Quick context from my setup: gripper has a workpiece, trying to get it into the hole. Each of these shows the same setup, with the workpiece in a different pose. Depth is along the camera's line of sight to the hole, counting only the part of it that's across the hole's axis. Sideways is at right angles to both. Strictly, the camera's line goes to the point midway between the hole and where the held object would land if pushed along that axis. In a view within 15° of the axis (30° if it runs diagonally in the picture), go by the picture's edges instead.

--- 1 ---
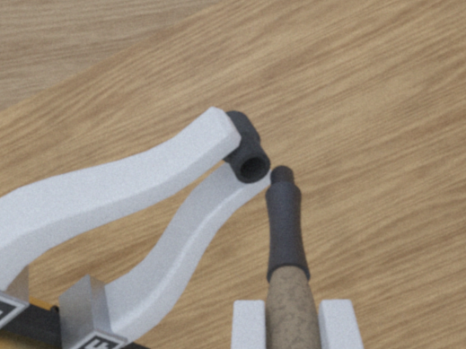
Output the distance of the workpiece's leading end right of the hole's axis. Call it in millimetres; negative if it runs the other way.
6.7
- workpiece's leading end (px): (281, 173)
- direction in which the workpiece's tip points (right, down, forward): [-0.01, -0.69, 0.72]

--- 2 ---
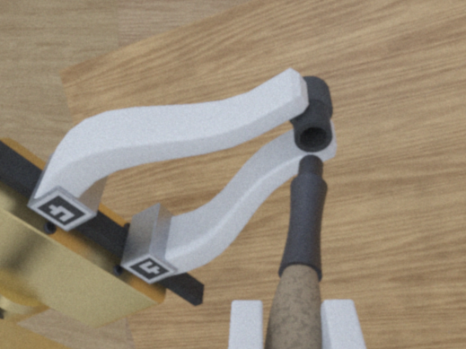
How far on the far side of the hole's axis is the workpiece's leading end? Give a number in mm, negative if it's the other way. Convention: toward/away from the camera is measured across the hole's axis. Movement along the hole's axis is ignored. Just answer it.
2.1
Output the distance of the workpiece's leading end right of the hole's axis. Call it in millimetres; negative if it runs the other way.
-1.5
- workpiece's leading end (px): (311, 162)
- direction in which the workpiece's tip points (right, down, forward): [0.13, -0.75, 0.65]

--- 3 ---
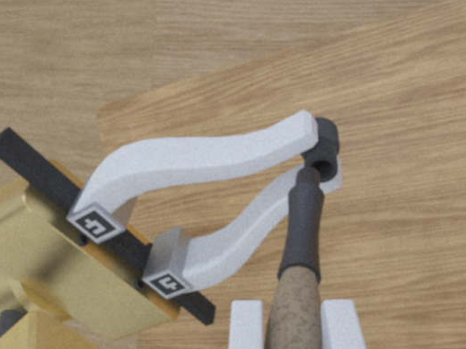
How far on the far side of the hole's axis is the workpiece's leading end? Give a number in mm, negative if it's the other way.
-11.9
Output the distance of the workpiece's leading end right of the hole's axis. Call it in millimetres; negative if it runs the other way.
-4.2
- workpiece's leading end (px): (308, 175)
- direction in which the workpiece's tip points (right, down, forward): [0.12, -0.68, 0.72]

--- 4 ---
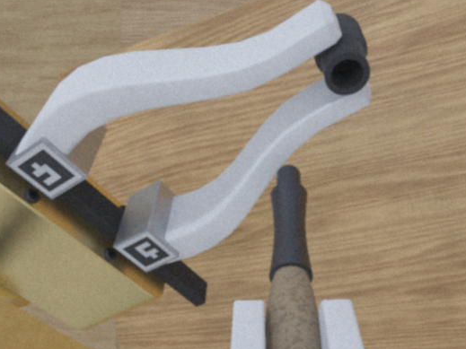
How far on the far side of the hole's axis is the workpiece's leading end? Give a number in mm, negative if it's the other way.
27.7
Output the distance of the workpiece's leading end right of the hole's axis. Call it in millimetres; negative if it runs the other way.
-20.6
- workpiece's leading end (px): (288, 173)
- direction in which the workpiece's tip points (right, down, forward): [0.02, -0.69, 0.72]
